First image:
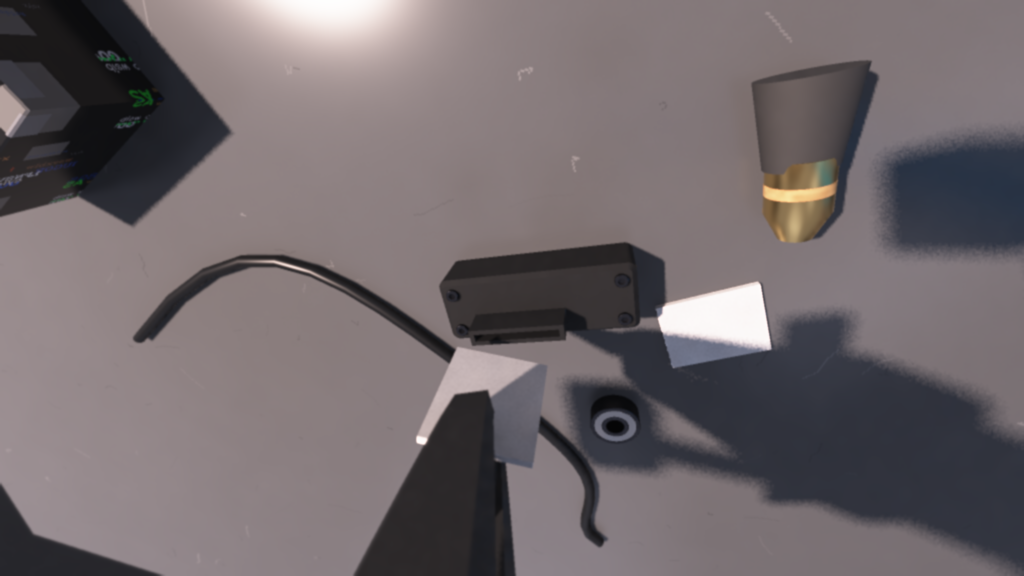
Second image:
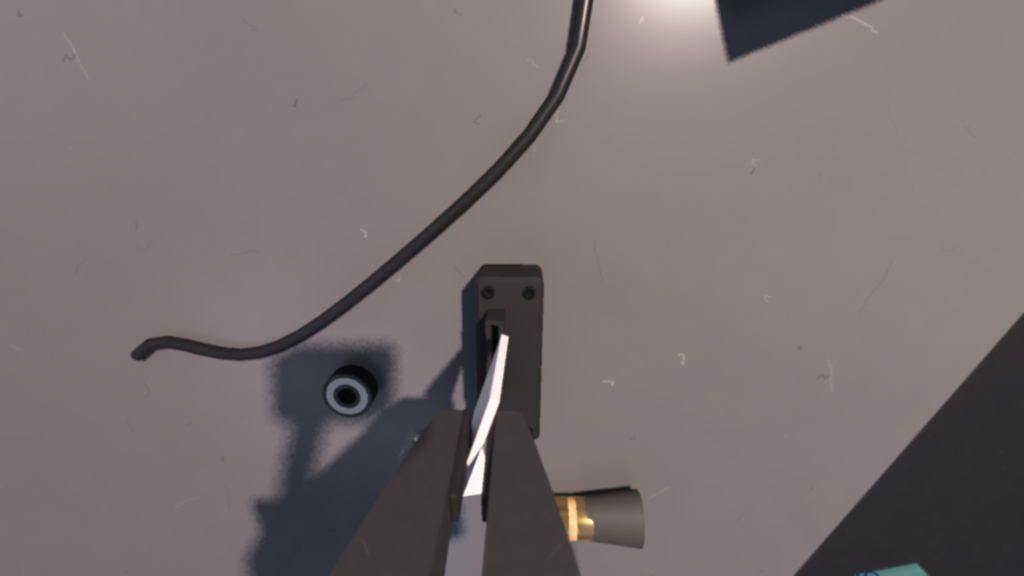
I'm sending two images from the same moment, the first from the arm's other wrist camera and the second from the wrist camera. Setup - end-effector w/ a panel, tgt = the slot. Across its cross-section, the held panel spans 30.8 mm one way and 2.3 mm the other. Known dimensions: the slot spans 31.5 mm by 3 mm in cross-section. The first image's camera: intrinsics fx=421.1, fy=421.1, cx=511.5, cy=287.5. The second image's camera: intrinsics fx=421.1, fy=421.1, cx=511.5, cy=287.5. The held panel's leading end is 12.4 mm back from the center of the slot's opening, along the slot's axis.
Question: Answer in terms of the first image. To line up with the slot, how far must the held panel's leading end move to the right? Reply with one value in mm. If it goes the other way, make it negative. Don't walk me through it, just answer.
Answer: +2.4
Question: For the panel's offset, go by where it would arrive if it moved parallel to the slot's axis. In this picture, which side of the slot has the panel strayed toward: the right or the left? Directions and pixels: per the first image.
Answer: It has strayed toward the left.
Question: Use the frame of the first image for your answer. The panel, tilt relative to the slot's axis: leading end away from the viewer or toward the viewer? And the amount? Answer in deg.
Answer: Toward, 1 deg
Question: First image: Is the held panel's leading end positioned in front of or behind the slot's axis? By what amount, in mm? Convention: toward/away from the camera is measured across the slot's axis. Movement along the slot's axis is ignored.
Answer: Behind, 1.7 mm
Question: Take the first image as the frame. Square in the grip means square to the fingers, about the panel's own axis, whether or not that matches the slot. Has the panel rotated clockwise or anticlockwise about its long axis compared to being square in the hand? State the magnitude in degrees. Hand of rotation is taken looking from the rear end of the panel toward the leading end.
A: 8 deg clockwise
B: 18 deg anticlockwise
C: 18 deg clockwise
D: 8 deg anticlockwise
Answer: C
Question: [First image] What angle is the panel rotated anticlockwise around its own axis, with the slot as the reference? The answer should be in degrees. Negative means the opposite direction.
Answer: -18
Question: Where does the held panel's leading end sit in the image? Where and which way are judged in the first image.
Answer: [501, 358]
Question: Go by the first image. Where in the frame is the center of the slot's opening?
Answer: [515, 335]
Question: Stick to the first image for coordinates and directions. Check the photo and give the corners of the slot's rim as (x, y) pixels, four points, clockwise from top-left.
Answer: [473, 335], [559, 329], [560, 336], [475, 341]
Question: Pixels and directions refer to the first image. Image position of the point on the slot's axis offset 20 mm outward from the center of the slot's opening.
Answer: [505, 371]
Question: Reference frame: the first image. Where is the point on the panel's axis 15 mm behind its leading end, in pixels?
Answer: [492, 389]
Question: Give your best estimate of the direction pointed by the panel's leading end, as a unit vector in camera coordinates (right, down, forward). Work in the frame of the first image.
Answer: [0.17, -0.49, 0.86]
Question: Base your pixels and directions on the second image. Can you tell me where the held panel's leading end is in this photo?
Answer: [491, 374]
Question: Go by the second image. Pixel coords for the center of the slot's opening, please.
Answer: [494, 364]
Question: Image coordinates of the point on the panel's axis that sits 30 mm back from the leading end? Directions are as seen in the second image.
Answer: [480, 428]
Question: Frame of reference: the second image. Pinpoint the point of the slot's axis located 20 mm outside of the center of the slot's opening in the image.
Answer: [491, 393]
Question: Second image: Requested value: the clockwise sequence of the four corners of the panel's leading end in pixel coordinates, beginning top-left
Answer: [501, 334], [508, 336], [481, 411], [474, 409]
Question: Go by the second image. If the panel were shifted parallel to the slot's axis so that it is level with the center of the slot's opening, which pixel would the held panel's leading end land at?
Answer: [493, 357]
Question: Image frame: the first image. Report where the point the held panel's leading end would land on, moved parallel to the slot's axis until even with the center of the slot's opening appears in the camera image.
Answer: [508, 337]
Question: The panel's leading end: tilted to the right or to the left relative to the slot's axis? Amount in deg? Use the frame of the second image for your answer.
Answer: Right, 1 deg
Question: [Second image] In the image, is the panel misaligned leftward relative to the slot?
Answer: Yes
